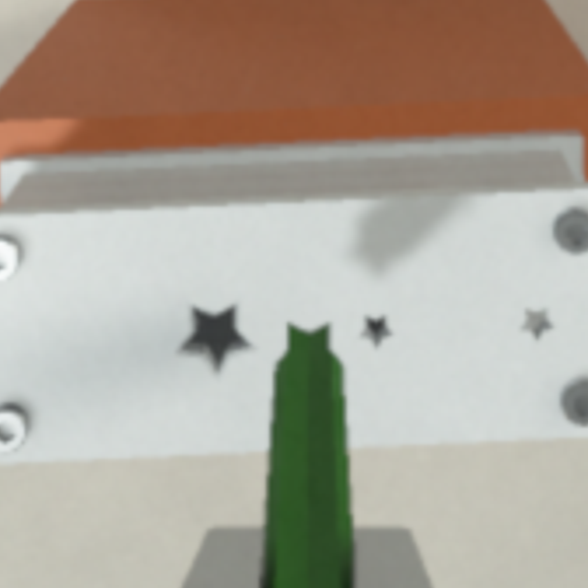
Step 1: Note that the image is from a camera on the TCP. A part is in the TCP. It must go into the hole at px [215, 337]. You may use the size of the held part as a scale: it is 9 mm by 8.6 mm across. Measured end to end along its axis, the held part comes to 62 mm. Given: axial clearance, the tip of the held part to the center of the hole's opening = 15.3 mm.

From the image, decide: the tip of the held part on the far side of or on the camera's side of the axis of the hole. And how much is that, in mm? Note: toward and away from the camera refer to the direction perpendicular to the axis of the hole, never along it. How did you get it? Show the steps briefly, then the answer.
Tip at [309, 352], hole at [215, 337]
Gap along the axis ≈ 15.3 mm
Pushed straight in, it lands at [311, 297]
Its miss has a component of 50.8 px towards the camera
Scale that way ≈ 7.06 px/mm
Offset = 50.8 / 7.06 = 7.2 mm
=> 7.2 mm to the camera's side
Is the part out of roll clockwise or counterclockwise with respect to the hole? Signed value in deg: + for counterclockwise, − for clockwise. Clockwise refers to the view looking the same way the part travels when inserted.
-3
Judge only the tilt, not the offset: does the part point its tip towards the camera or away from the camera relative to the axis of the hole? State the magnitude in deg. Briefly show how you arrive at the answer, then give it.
If it were straight, the part would be seen about 27° from end-on
It's seen about 21° from end-on
Its back end leans 27 - 21 = 6° towards the camera, so its tip points away from the camera
=> 6 deg away
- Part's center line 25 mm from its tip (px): [308, 444]
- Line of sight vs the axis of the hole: 27 deg
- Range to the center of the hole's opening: 20.6 cm
